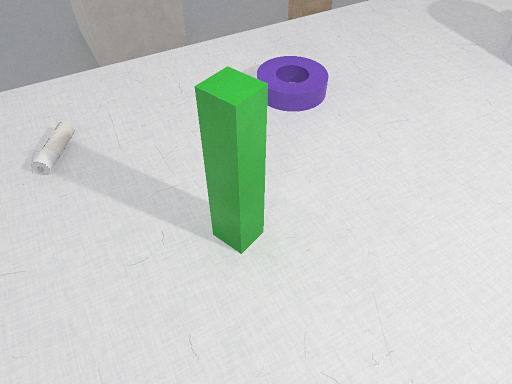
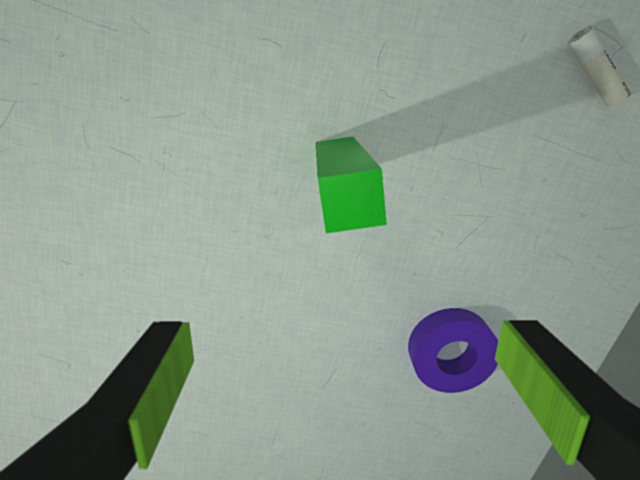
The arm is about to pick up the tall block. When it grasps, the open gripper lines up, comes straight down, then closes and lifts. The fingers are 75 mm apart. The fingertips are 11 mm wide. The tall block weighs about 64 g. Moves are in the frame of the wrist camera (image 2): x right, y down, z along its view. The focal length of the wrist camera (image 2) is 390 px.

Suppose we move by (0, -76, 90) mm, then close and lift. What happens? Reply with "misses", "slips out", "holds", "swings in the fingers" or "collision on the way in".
misses

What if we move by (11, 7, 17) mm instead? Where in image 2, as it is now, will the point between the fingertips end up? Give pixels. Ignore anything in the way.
(380, 349)

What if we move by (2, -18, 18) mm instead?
(350, 263)
